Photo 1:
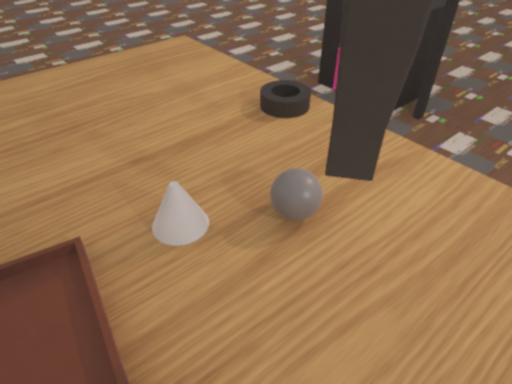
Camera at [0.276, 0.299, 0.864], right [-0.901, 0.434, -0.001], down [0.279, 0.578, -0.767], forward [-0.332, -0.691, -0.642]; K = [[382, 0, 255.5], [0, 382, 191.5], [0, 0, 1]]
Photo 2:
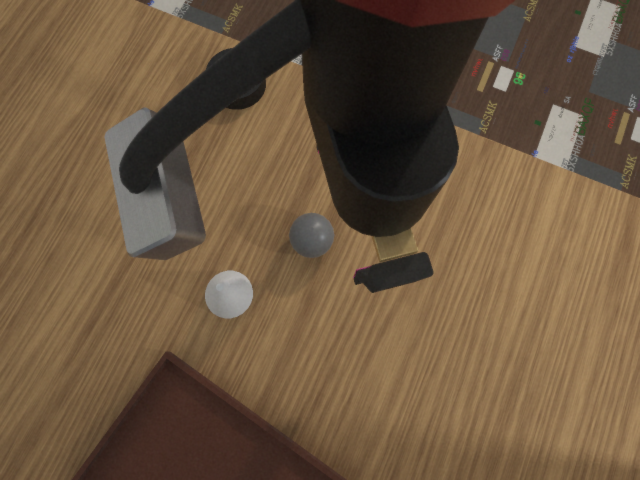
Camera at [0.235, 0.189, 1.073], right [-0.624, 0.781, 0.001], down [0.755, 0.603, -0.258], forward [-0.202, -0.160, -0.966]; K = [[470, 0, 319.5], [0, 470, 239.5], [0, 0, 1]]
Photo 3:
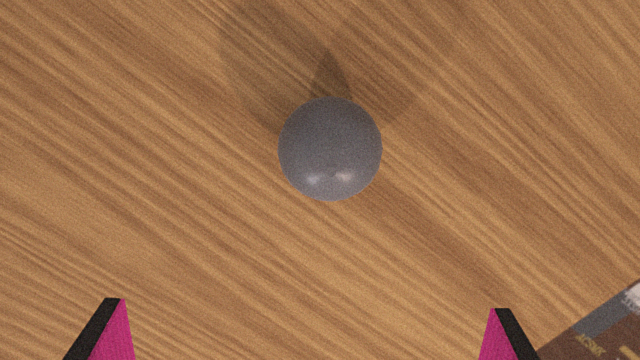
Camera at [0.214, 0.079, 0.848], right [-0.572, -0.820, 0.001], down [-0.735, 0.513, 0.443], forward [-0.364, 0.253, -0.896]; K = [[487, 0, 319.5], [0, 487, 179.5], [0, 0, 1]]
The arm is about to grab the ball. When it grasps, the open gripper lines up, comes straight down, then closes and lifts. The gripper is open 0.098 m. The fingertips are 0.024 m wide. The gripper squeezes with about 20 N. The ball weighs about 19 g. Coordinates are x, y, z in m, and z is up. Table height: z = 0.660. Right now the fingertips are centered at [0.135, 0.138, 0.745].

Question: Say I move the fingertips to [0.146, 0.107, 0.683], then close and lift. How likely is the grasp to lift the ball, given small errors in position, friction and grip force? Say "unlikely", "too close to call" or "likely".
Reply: likely
